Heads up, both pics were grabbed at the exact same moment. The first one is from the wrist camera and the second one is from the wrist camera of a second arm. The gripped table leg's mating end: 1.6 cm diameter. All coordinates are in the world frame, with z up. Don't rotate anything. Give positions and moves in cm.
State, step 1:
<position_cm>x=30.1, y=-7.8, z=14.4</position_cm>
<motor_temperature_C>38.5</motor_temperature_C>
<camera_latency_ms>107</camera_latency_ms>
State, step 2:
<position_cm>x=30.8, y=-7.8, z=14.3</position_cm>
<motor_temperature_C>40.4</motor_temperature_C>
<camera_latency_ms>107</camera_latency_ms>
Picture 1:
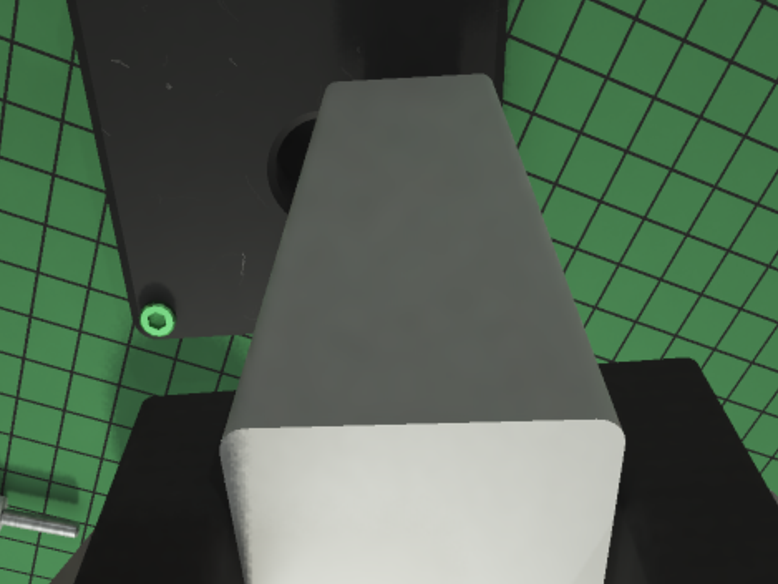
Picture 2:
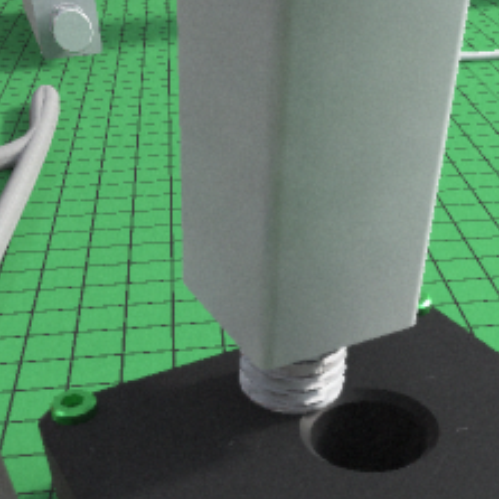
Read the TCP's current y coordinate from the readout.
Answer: -7.8

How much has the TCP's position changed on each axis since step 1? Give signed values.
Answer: x=0.7, y=0.0, z=-0.1
